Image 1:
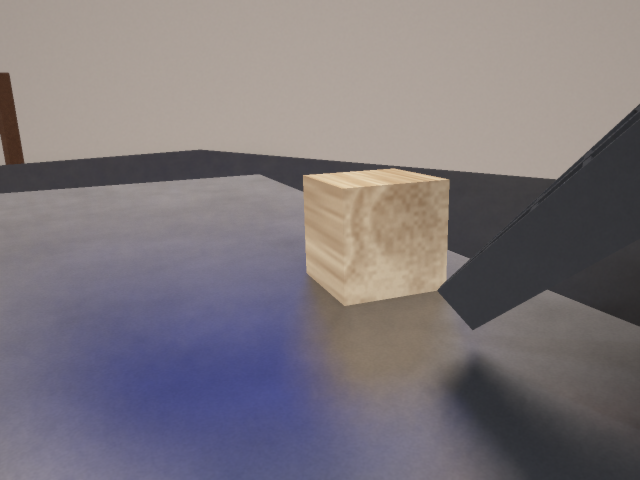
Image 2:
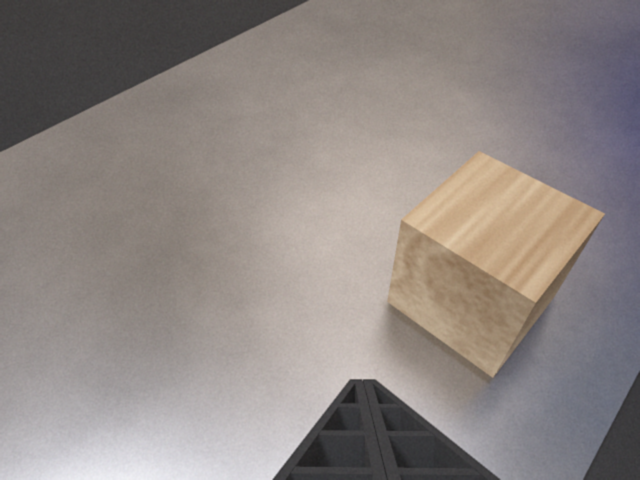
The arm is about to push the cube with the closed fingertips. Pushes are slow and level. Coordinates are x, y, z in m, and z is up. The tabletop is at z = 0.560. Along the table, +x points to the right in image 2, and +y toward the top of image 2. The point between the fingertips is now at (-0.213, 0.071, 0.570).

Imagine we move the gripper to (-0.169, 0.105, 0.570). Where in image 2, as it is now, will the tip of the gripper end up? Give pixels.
(499, 295)

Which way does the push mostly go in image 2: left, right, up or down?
right

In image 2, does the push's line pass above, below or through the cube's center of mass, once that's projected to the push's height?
Below it

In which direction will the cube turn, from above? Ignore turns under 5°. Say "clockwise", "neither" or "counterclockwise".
counterclockwise
